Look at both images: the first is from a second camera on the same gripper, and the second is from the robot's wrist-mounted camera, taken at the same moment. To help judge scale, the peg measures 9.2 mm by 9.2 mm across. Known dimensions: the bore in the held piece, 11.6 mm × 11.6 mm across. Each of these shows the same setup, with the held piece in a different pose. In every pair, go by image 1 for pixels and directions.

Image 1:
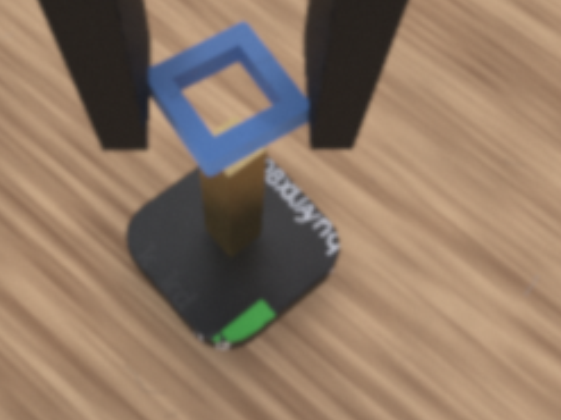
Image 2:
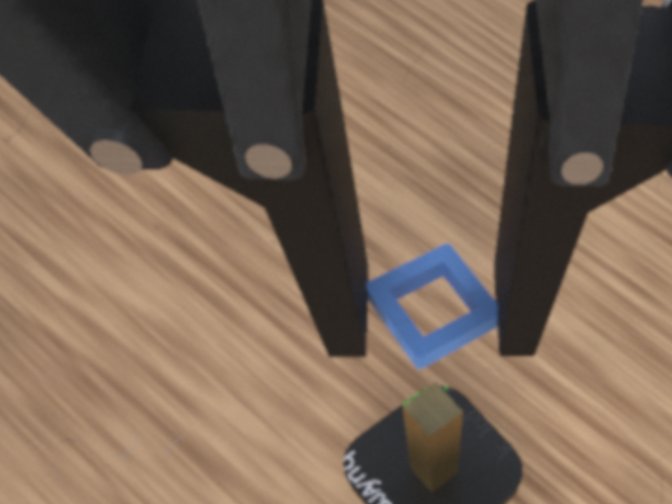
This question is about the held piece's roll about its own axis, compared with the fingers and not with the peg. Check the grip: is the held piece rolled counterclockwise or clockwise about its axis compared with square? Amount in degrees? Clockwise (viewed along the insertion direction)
31.6° counterclockwise

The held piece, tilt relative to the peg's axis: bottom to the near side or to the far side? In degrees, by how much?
0.0°

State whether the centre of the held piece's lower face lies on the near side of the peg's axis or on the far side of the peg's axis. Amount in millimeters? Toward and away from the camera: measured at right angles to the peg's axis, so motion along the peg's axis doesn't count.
7.8 mm to the near side

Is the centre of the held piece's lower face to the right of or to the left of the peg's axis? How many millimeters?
0.7 mm left
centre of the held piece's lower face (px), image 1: (227, 105)
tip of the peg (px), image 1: (232, 145)
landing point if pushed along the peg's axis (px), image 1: (229, 183)

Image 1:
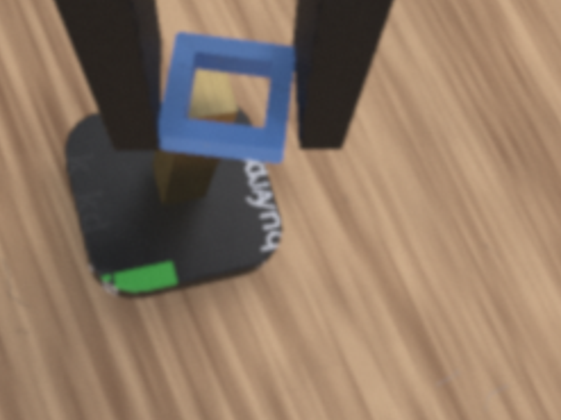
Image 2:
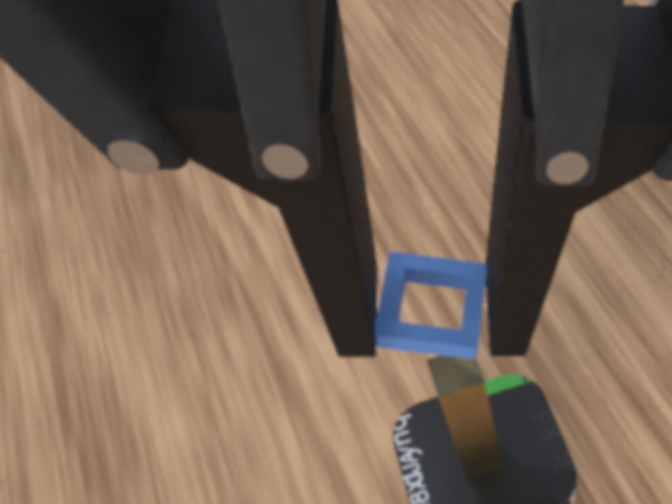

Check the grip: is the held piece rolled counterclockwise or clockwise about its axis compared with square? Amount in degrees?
8.4° clockwise

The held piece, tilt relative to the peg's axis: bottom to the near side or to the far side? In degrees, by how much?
2.3° to the near side

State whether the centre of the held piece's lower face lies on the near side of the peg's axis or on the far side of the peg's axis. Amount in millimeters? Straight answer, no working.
6.4 mm to the near side

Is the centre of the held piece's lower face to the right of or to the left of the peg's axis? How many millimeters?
4.5 mm right
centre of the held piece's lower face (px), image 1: (229, 105)
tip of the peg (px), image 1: (203, 90)
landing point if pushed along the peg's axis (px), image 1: (219, 132)

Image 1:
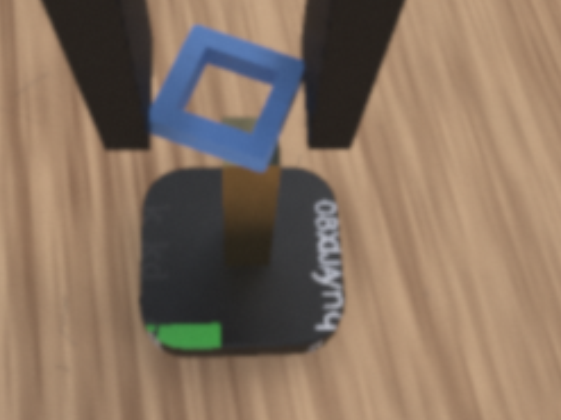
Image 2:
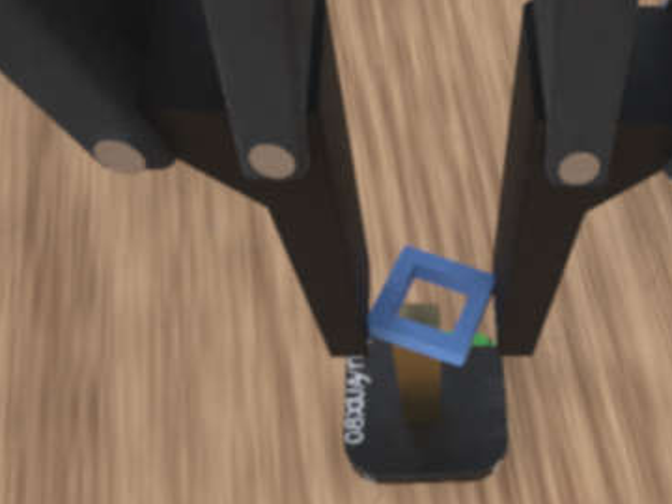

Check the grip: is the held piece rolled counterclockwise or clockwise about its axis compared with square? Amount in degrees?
22.3° clockwise

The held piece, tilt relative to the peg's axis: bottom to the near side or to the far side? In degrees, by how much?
1.9° to the far side

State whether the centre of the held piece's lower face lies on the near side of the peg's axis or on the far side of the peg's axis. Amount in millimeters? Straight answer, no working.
1.7 mm to the far side

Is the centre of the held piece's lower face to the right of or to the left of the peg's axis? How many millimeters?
3.5 mm left
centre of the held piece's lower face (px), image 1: (228, 105)
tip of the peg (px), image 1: (250, 141)
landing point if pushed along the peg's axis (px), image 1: (228, 131)

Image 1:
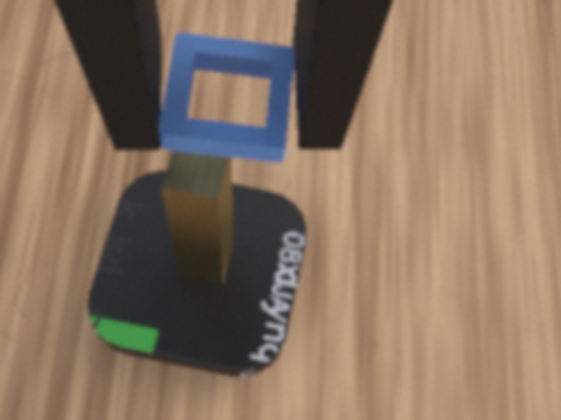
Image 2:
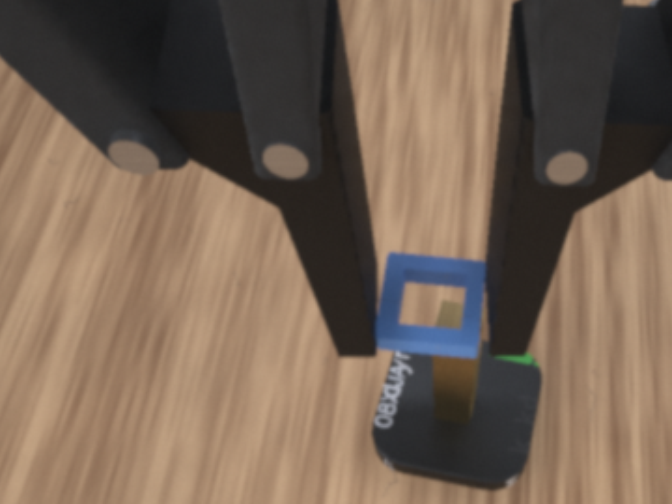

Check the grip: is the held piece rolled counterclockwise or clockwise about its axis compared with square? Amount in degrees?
7.3° clockwise

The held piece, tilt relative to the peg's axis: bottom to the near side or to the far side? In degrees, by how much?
1.2° to the near side

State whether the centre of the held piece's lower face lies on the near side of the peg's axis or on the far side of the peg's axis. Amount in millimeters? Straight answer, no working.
4.5 mm to the far side

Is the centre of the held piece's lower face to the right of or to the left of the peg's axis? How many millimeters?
5.5 mm right
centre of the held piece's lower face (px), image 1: (228, 105)
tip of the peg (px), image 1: (197, 168)
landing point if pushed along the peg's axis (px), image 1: (229, 142)
